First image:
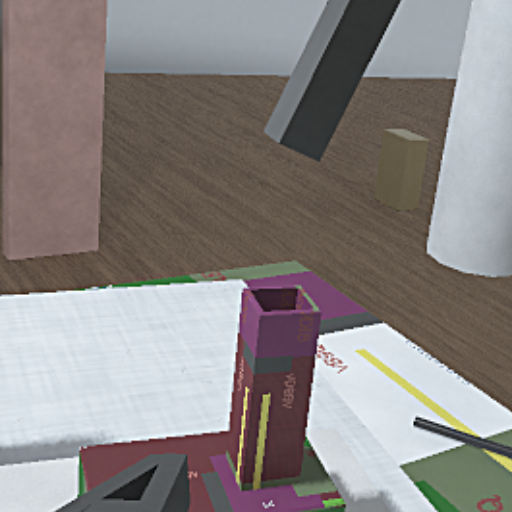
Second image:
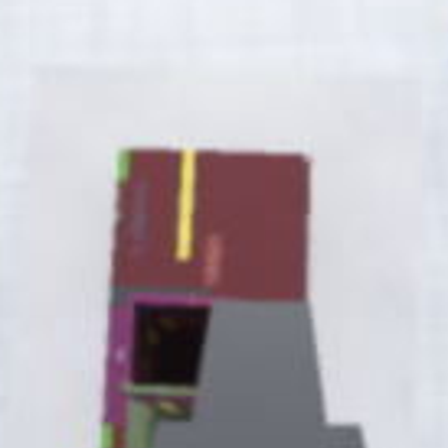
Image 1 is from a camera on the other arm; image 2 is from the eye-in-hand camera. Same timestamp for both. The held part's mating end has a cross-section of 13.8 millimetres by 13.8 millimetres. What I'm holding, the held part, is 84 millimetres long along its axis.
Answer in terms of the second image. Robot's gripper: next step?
Swing the held part's top 22° toward the top of the picture, pivoting on its lower end. Shift the held part 16 mm left and 4 mm toward the top of the picture. Then slide it straight in.
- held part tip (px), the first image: [291, 146]
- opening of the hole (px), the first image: [281, 299]
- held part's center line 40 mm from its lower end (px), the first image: [353, 20]
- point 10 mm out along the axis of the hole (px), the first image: [285, 267]
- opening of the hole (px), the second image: [173, 345]
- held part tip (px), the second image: [260, 348]
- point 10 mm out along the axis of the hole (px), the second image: [168, 339]
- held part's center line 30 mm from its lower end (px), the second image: [259, 417]
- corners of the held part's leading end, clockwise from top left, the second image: [212, 300], [310, 302], [308, 394], [212, 392]
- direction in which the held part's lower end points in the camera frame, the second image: [0.00, -0.17, 0.99]
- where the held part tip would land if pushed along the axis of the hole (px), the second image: [266, 370]
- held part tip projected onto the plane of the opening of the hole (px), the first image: [277, 275]
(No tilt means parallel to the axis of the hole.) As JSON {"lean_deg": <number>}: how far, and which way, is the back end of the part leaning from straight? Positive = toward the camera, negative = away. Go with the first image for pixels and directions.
{"lean_deg": -9}
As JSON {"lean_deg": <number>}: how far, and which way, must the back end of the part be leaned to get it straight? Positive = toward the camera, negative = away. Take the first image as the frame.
{"lean_deg": 9}
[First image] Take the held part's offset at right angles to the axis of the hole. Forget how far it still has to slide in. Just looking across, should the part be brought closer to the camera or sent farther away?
closer
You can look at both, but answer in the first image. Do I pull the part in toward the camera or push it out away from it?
Pull it in toward the camera, 17 mm.
